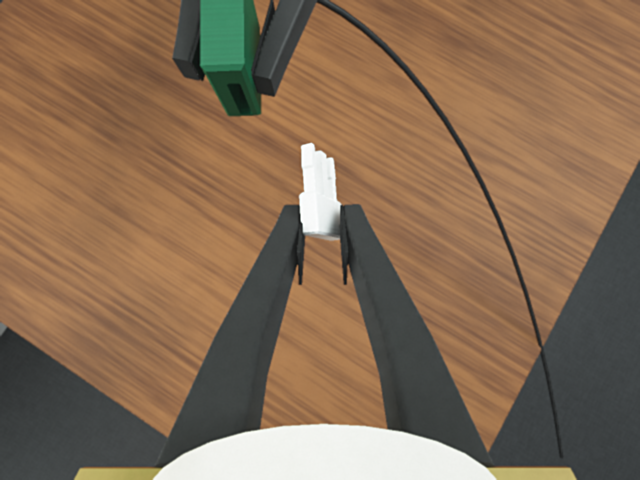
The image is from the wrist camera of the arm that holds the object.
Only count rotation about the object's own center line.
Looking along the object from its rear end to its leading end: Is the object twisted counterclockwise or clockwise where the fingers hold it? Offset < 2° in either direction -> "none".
Counterclockwise
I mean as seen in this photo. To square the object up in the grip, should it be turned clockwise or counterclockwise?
Clockwise
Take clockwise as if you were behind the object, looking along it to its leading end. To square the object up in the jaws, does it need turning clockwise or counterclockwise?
Clockwise
